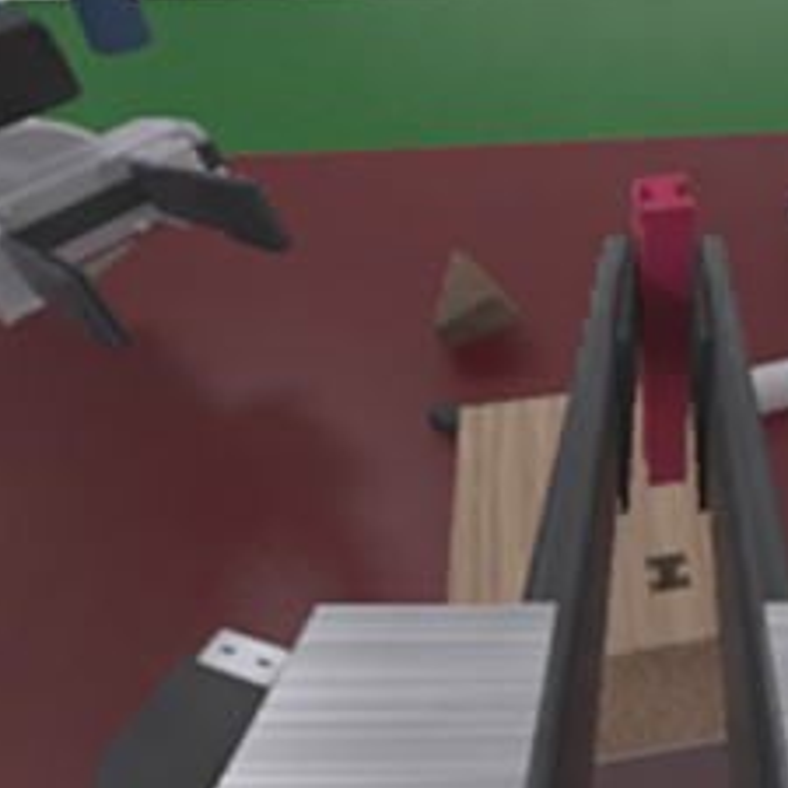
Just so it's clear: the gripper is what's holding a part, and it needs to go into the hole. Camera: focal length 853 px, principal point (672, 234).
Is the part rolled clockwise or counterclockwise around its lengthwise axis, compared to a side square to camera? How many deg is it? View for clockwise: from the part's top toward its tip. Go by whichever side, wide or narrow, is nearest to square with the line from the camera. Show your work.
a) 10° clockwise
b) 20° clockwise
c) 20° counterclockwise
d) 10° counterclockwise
Across its tip, its midline runs from (644, 471) to (683, 465)
Square to the camera, that would run from (644, 468) to (683, 468)
So it's rolled about 10° counterclockwise
Final answer: d

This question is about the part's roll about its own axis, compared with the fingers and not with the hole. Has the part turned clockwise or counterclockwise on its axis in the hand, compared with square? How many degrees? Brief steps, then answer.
Across its tip, its midline runs from (644, 471) to (683, 465)
Square in the fingers, that would run from (644, 468) to (683, 468)
So it's rolled about 10° counterclockwise
Final answer: 10° counterclockwise

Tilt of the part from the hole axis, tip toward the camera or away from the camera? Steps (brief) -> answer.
If it were straight, the part would be seen about 43° from end-on
It's seen about 34° from end-on
Its top leans 43 - 34 = 9° toward the camera, so its tip points away from the camera
Final answer: away

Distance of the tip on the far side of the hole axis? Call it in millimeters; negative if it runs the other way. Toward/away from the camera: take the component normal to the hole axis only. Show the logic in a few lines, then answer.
Tip at (664, 468), hole at (668, 572)
Gap along the axis ≈ 24.3 mm
Pushed straight in, it lands at (667, 553)
Its miss has a component of 18.8 px away from the camera
Scale that way ≈ 4.27 px/mm
Offset = 18.8 / 4.27 = 4.4 mm
Final answer: 4.4

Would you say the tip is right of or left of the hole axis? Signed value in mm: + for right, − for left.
0.0
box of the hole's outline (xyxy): [645, 552, 691, 593]
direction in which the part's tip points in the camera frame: [-0.01, 0.76, 0.65]
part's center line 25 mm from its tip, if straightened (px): (660, 365)
